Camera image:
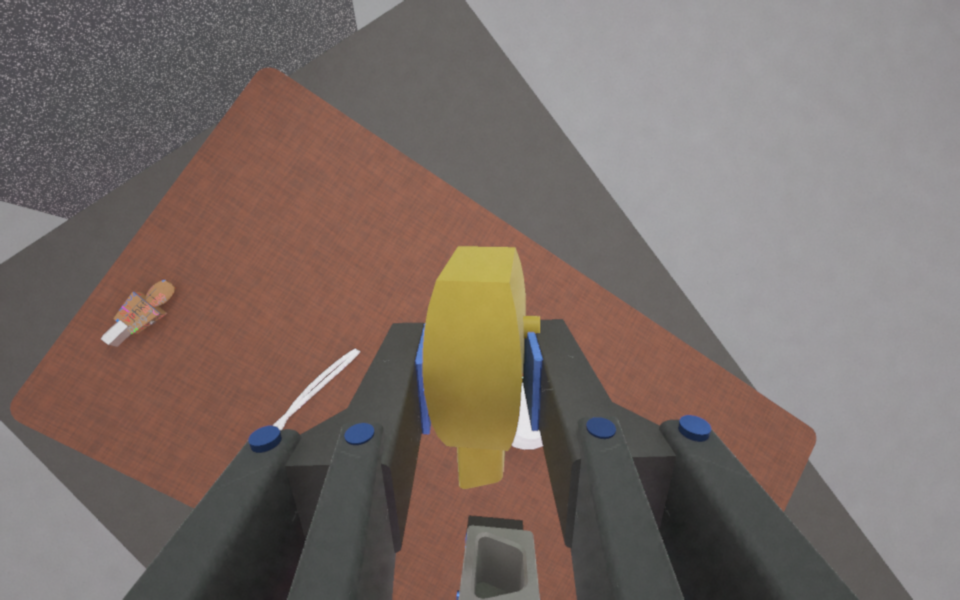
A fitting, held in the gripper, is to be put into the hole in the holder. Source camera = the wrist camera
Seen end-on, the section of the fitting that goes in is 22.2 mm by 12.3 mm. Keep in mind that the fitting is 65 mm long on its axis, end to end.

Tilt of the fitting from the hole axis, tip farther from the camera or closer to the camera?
farther
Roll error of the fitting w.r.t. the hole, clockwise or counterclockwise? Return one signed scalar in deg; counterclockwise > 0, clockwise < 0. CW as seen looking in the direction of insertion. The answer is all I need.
-3
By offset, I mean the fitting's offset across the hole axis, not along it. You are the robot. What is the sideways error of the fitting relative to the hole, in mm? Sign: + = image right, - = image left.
-6.9 mm
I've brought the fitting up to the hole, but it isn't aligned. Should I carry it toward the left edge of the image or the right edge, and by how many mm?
The right edge, 6.9 mm
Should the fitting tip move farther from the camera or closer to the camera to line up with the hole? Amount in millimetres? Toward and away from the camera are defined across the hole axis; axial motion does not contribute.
closer, 1.7 mm
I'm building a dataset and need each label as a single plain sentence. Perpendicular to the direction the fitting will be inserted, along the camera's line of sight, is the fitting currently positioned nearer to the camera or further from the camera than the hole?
It is positioned further from the camera.
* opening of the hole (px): (499, 563)
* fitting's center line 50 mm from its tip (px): (481, 315)
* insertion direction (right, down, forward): [-0.06, 0.99, 0.13]
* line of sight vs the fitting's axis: 45°
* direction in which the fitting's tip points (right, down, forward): [0.02, 0.92, 0.40]
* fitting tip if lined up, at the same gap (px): (506, 467)
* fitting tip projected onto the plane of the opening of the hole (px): (478, 557)
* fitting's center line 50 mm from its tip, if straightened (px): (494, 301)
